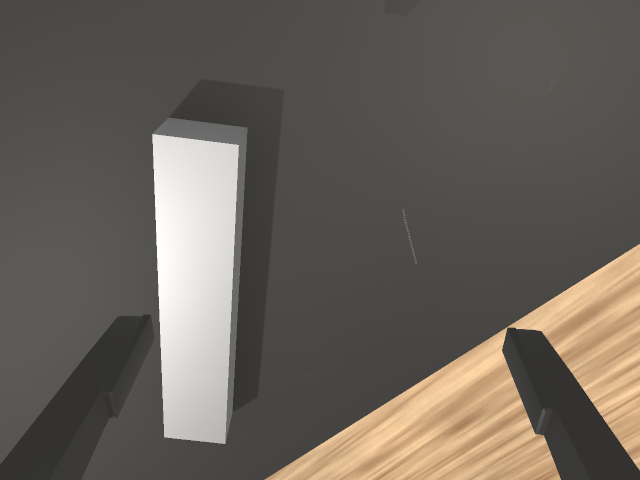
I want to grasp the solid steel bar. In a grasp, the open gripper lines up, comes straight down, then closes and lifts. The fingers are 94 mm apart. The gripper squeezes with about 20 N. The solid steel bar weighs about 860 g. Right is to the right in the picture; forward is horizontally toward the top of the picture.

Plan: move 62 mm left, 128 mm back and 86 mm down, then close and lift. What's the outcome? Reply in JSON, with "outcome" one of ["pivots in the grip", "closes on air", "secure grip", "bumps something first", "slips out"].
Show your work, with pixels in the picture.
Open fingertips: (127, 410) and (301, 417)
Their height above the table: 9 mm
Way in: clear.
The fingers overlap it by 12 mm from their tips.
Width at the pads: 31 mm
Once gripped, the pads press on it head-on.
Weight: about 860 g
Center of mass: (200, 302), 75 mm horizontally from the middle of where it's gripped
That's more twist than the pads can resist.
Answer: {"outcome": "pivots in the grip"}
